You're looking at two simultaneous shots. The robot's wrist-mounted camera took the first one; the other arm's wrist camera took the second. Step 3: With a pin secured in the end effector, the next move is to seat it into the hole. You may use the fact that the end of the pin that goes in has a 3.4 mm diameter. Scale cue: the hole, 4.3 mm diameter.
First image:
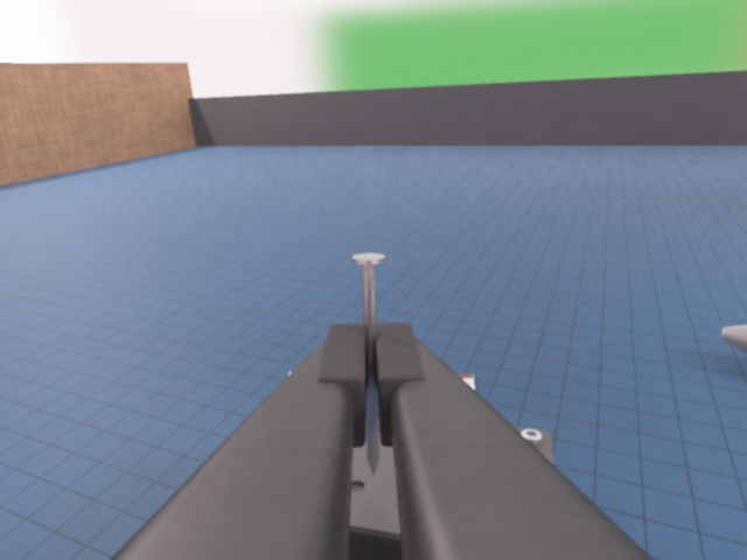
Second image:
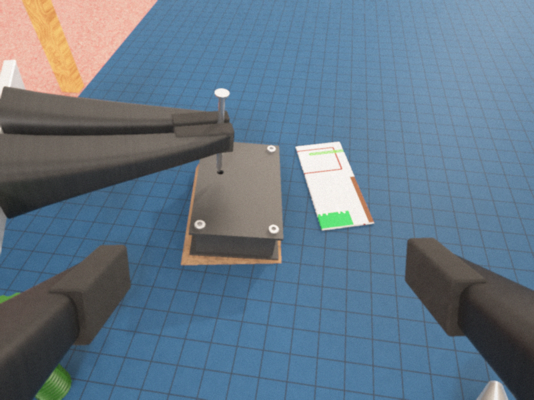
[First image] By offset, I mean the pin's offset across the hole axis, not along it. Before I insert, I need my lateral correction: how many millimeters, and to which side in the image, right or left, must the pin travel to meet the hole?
4.4 mm, left
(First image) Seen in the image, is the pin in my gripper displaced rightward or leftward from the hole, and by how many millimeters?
Rightward, 4.4 mm
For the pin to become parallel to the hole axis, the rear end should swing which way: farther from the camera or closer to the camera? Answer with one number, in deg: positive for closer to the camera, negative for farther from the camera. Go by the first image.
0
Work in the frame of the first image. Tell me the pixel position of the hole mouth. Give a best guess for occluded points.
(356, 485)
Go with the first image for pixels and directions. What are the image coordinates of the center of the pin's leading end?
(373, 474)
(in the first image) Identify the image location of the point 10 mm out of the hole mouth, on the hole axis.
(355, 451)
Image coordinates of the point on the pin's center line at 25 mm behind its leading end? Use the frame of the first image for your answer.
(371, 383)
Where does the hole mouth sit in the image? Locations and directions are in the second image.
(220, 172)
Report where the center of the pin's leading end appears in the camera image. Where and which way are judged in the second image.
(218, 172)
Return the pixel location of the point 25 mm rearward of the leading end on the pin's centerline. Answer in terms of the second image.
(220, 140)
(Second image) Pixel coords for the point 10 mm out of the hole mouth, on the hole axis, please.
(220, 160)
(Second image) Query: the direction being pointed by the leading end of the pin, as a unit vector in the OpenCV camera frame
[-0.12, 0.68, 0.73]
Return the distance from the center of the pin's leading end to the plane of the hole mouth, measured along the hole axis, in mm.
4.6
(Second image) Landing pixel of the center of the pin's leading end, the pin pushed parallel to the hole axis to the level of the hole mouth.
(218, 177)
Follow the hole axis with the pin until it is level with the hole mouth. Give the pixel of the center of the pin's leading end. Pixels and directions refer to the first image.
(374, 490)
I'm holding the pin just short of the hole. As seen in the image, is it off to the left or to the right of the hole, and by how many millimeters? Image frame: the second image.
To the left, 1.0 mm
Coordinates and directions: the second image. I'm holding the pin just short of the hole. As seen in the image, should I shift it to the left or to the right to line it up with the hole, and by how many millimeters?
To the right, 1.0 mm
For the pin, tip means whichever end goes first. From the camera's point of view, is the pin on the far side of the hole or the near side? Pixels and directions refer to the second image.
The near side
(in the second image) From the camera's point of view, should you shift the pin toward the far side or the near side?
The far side
